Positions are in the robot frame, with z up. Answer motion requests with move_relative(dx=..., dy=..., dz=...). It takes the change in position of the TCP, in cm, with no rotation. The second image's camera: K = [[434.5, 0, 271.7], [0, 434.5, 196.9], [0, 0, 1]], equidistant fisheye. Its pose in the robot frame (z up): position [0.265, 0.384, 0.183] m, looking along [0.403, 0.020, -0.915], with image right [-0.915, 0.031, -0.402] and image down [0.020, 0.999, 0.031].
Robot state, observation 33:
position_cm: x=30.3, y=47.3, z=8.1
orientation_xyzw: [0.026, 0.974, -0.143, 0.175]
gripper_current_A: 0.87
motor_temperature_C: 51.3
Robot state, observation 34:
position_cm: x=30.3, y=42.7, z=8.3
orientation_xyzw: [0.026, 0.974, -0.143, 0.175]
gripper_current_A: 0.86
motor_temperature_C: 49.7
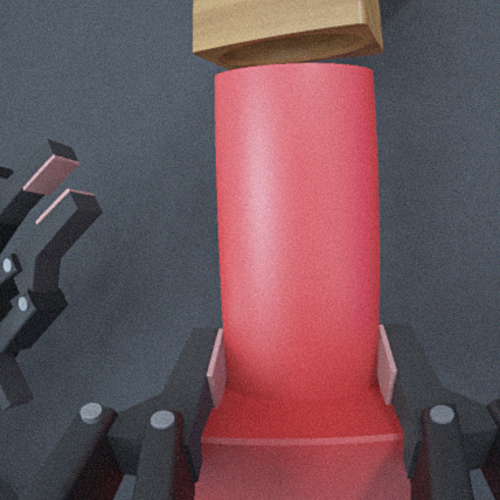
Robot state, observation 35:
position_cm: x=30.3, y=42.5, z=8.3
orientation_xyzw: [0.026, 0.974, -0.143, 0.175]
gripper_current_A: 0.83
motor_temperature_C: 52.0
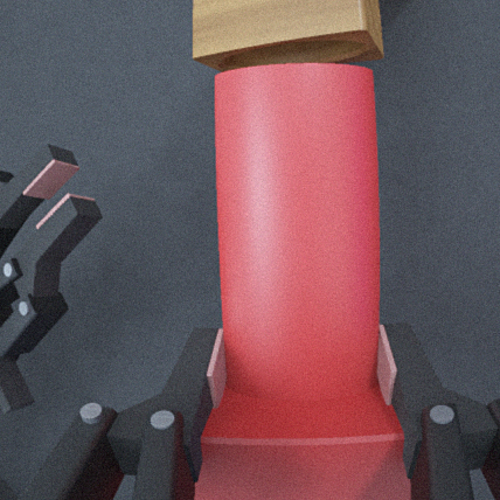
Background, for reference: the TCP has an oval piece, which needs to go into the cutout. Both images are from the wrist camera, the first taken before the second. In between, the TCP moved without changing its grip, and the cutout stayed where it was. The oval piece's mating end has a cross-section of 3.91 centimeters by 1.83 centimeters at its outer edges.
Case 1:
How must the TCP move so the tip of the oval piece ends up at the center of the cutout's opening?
move_relative(dx=0.3, dy=-0.6, dz=-0.5)
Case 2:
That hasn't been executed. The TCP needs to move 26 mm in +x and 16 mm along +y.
move_relative(dx=2.6, dy=1.6, dz=0.0)
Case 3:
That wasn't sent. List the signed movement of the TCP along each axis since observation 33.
x=0.0, y=-4.8, z=0.2
